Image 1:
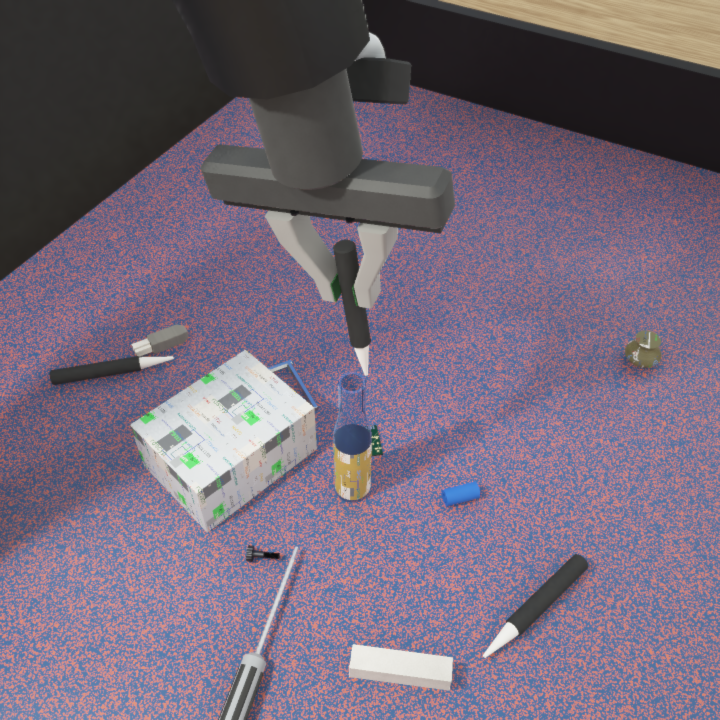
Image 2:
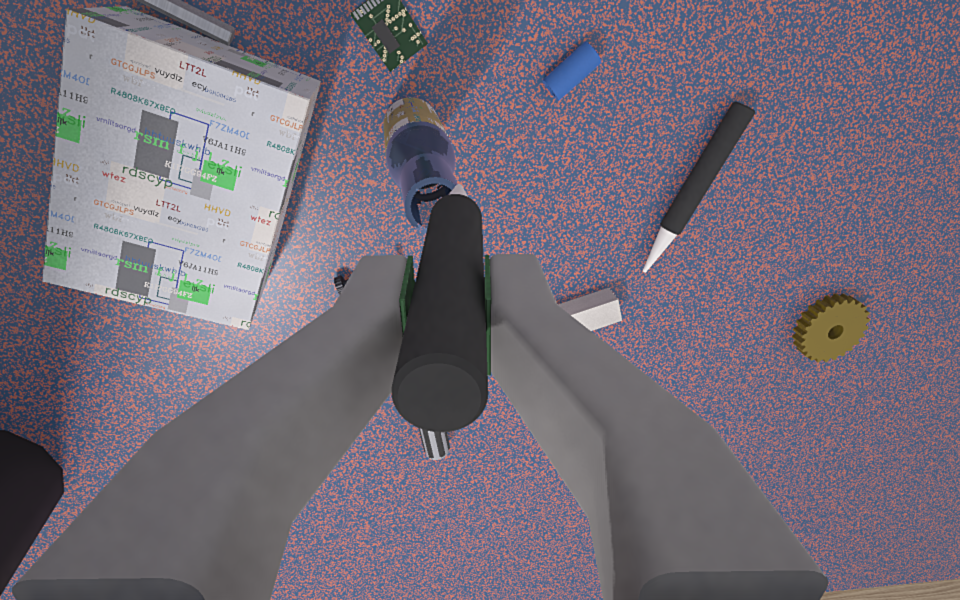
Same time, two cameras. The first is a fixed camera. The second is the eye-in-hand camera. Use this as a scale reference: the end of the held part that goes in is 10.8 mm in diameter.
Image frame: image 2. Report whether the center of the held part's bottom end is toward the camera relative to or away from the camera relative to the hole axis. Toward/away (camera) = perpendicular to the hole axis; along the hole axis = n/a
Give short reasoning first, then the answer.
Image 2: leading end at [459, 187], hole at [434, 206]
Image 1: leading end at [366, 374], hole at [352, 382]
Let g be the gap along the axis, d the offset away from image 2's camera, and s the offset to the right in image 2
s ≈ 9.2 mm
In image 2 it looks -3.6 mm out along the axis: 0.33 g + 0.94 d - 0.07 s = -3.6
In image 1 it looks 5.3 mm out along the axis: 0.65 g - 0.76 d - 0.09 s = 5.3
Solving: g = 4.1 mm, d = -4.6 mm
Answer: toward
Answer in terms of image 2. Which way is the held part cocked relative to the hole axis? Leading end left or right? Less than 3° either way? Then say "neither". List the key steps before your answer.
Leading end at [459, 187]
50 mm back along its center line: [453, 247]
If it were straight, that would be at [487, 251]
The difference has a component of 30.6 px left
At about 4.37 px/mm, that's 30.6 / 4.37 = 7.0 mm
Its back end leans asin(7.0 / 50) = 8° that way, so its leading end points right
Answer: right
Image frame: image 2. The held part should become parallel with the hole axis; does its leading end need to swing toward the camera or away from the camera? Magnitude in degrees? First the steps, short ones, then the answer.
Leading end at [459, 187]
50 mm back along its center line: [453, 247]
If it were straight, that would be at [487, 251]
The difference has a component of 14.7 px toward the camera
At about 3.99 px/mm, that's 14.7 / 3.99 = 3.7 mm
Its back end leans asin(3.7 / 50) = 4° that way, so its leading end points away from the camera
Answer: 4° toward
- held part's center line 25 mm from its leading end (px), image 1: [361, 347]
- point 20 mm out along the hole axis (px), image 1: [352, 362]
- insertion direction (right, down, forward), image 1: [0.00, 0.67, 0.74]
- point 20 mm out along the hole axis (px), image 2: [441, 229]
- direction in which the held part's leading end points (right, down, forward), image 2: [-0.01, -0.45, 0.89]
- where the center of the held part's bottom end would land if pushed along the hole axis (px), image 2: [457, 183]
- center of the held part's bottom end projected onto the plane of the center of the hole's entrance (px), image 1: [366, 378]
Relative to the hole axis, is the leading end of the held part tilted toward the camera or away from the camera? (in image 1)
toward
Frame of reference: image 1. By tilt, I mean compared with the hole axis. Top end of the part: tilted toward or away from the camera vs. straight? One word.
away
